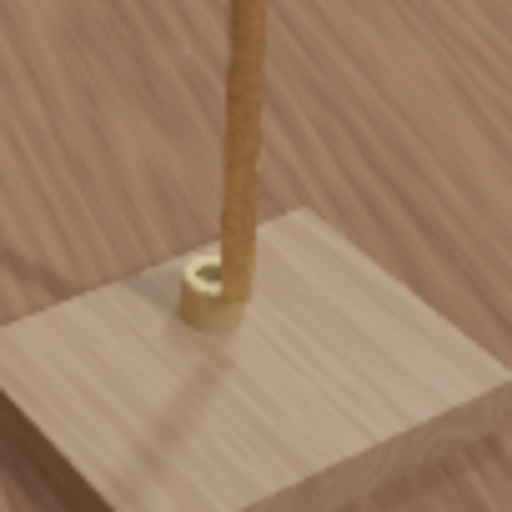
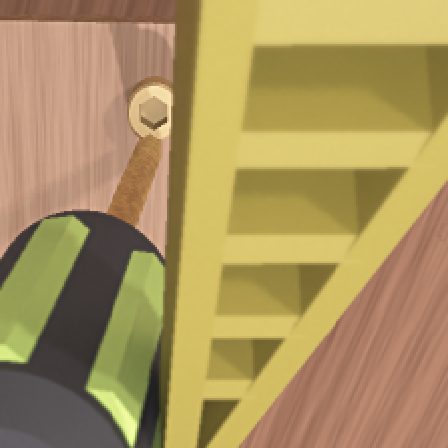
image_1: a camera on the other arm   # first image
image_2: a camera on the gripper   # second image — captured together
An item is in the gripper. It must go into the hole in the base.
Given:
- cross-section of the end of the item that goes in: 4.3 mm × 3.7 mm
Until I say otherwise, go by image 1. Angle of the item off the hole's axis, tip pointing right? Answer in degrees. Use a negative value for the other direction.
2.9
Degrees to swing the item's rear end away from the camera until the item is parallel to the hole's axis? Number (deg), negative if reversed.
2.5
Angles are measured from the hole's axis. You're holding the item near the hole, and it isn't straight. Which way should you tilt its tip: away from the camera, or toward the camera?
toward
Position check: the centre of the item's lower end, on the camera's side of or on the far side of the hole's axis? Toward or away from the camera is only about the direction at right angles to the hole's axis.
camera's side
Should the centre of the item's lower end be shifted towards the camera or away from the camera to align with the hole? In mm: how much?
away, 4.0 mm
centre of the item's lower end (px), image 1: [236, 295]
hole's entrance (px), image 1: [215, 273]
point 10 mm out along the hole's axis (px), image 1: [221, 209]
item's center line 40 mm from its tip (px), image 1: [247, 24]
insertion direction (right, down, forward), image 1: [-0.04, 0.88, 0.48]
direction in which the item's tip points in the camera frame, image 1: [0.02, 0.86, 0.51]
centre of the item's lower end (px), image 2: [150, 148]
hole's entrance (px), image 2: [154, 113]
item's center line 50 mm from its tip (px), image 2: [115, 234]
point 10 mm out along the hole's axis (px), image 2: [153, 126]
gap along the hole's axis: 0.3 mm
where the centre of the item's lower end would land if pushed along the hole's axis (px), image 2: [150, 148]
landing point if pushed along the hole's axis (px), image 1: [236, 296]
